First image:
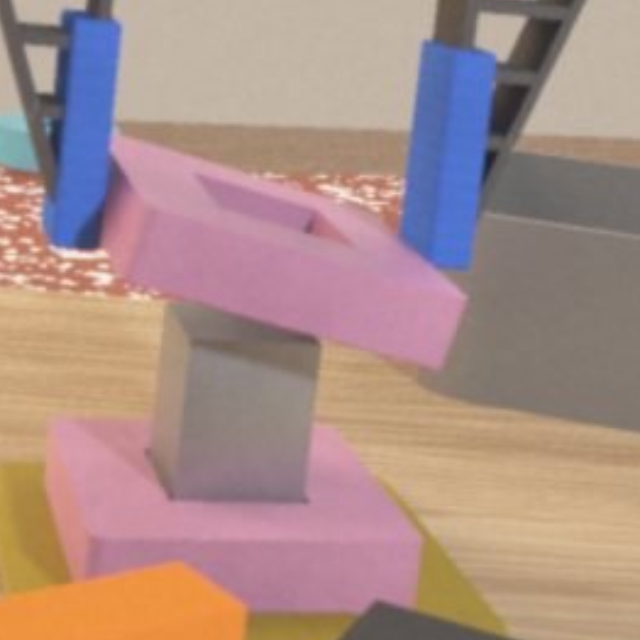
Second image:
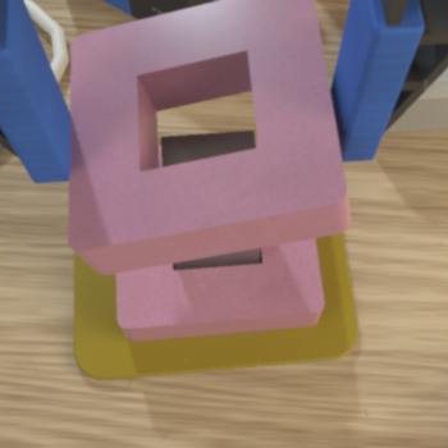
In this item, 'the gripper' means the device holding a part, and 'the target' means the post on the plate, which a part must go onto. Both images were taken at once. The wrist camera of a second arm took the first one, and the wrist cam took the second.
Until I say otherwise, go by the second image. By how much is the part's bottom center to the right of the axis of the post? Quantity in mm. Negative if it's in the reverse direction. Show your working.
Bottom at (210, 144), post at (210, 174)
Gap along the axis ≈ 8.3 mm
Pushed straight on, it lands at (212, 166)
Its miss has a component of 1.8 px to the right
Scale that way ≈ 4.48 px/mm
Offset = 1.8 / 4.48 = 0.4 mm
So: 0.4
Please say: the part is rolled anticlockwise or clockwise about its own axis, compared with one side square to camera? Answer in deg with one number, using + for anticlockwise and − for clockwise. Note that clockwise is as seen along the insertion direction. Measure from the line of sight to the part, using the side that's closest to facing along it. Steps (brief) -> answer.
Across its bottom, its midline runs from (95, 168) to (333, 119)
Square to the camera, that would run from (100, 197) to (323, 91)
So it's rolled about 17° clockwise
So: -17
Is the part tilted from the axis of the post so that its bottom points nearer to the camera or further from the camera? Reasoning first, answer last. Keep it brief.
Bottom at (210, 144)
10 mm back along its center line: (197, 115)
If it were straight, that would be at (208, 115)
The difference has a component of 1.6 px further from the camera
At about 4.31 px/mm, that's 1.6 / 4.31 = 0.4 mm
Its upper end leans asin(0.4 / 10) = 2° that way, so its bottom points nearer to the camera
So: nearer
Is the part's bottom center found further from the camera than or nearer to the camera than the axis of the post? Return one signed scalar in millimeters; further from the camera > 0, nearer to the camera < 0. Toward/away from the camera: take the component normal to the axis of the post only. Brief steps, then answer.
The second image: bottom at (210, 144), post at (210, 174)
The first image: bottom at (247, 276), post at (241, 322)
Let g be the gap along the axis, d the offset away from the second image's camera, and s the offset to the right in the second image
s ≈ 0.4 mm
In the second image it looks 6.1 mm out along the axis: 0.52 g + 0.85 d = 6.1
In the first image it looks 7.4 mm out along the axis: 0.96 g - 0.26 d - 0.06 s = 7.4
Solving: g = 8.3 mm, d = 2.1 mm
So: 2.1
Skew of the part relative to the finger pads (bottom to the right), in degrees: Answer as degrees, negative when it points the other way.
13
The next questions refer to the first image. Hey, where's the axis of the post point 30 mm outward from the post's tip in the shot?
(261, 141)
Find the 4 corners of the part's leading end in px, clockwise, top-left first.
(74, 191), (348, 271), (445, 373), (119, 282)
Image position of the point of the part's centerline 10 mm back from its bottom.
(267, 218)
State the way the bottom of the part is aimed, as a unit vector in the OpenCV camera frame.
[-0.33, 0.94, 0.11]
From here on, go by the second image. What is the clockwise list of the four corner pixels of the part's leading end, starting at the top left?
(95, 73), (316, 22), (352, 232), (95, 277)
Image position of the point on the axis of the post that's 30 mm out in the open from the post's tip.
(204, 84)
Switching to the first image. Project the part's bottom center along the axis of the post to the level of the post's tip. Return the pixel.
(241, 325)
